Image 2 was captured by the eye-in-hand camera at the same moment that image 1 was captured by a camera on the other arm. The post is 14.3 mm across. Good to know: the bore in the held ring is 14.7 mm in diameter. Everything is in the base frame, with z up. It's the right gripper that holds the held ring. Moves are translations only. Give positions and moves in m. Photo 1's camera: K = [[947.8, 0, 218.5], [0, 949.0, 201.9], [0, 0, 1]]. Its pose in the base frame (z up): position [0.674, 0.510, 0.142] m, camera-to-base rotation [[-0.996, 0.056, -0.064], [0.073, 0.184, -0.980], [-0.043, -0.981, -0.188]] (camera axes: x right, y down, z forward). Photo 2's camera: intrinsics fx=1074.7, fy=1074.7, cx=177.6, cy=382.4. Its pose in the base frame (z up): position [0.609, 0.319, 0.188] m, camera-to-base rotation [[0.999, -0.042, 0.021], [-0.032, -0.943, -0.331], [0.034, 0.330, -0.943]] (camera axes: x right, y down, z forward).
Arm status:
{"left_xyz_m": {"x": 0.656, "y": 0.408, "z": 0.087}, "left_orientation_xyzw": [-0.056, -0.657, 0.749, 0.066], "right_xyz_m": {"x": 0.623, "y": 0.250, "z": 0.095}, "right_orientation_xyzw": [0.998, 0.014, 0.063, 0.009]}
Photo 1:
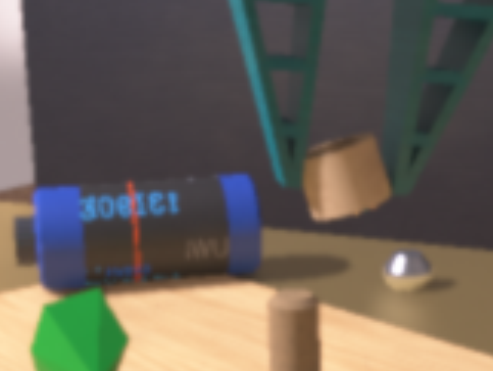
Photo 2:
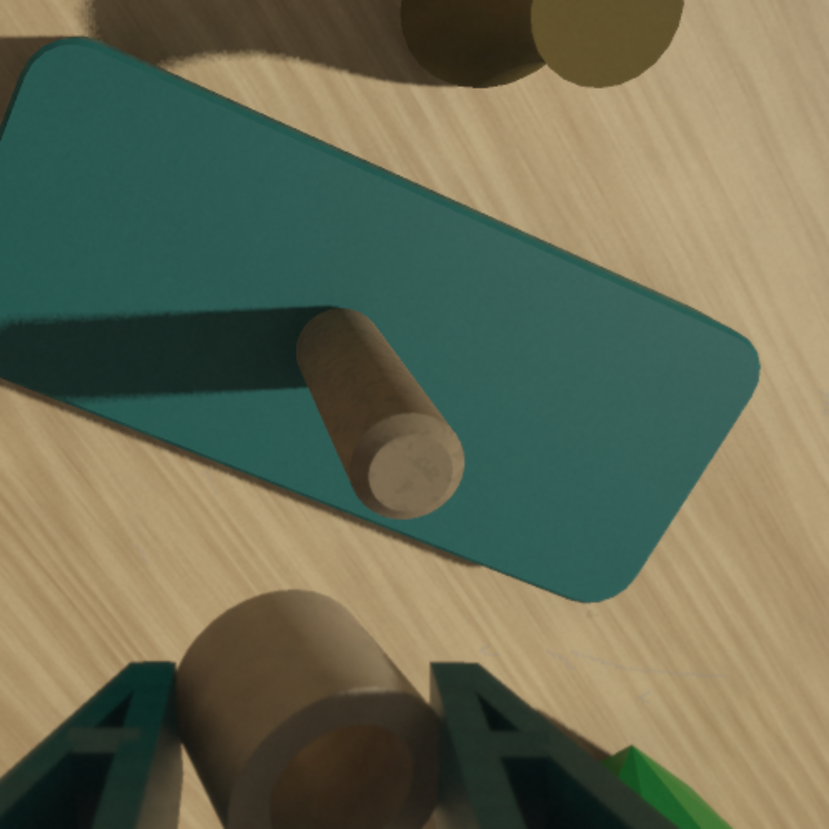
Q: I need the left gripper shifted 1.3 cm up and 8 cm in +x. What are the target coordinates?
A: {"x": 0.736, "y": 0.408, "z": 0.100}

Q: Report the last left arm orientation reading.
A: [-0.056, -0.657, 0.749, 0.066]

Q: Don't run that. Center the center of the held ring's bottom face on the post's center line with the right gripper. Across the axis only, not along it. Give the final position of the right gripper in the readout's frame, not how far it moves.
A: {"x": 0.643, "y": 0.264, "z": 0.095}
